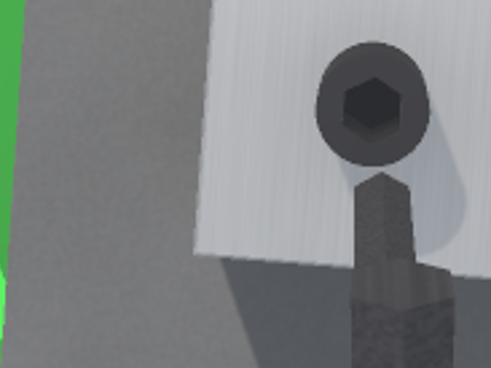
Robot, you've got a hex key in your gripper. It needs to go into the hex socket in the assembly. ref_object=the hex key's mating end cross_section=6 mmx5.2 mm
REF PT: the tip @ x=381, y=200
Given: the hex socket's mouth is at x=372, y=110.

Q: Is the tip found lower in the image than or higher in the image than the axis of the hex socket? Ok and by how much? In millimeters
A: lower, 7.9 mm

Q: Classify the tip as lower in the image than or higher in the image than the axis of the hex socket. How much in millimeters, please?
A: lower, 7.9 mm

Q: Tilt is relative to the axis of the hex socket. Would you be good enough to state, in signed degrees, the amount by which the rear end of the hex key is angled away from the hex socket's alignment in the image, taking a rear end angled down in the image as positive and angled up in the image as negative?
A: +10°
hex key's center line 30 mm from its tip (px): x=388, y=359
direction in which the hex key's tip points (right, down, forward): [0.00, -0.21, 0.98]

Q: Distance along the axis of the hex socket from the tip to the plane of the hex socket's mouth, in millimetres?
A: Unclear from nearly end-on: probably 0 to 6 mm. A side view would help.
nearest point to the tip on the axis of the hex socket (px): x=372, y=116
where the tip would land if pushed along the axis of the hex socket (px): x=381, y=192
